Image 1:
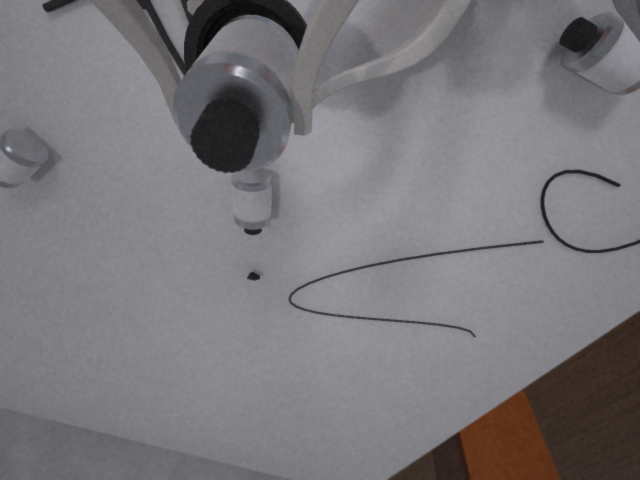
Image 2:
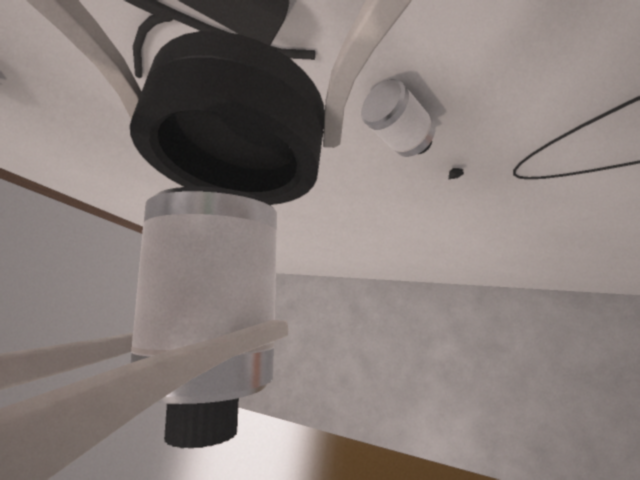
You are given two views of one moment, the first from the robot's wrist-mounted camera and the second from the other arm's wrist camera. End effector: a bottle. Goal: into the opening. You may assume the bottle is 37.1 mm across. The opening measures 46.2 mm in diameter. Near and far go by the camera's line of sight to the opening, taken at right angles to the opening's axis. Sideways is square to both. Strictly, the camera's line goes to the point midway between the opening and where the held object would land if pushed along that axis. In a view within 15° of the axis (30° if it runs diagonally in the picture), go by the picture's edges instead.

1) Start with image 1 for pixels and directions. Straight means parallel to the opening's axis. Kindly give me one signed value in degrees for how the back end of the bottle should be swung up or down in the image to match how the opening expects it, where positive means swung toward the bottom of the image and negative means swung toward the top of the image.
-12°
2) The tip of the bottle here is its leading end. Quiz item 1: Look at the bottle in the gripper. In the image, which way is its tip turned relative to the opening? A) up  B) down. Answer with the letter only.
A
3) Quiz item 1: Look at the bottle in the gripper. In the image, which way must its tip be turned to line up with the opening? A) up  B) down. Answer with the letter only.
B
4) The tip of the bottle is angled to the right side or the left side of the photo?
It is angled to the right side.
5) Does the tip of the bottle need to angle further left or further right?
Further left
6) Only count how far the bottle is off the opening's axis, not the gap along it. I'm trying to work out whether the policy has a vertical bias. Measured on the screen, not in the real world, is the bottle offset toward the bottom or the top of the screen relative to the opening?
Top
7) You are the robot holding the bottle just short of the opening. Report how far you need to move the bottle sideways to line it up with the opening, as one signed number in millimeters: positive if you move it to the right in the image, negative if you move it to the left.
-6 mm
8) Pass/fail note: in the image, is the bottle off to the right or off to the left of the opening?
Off to the right
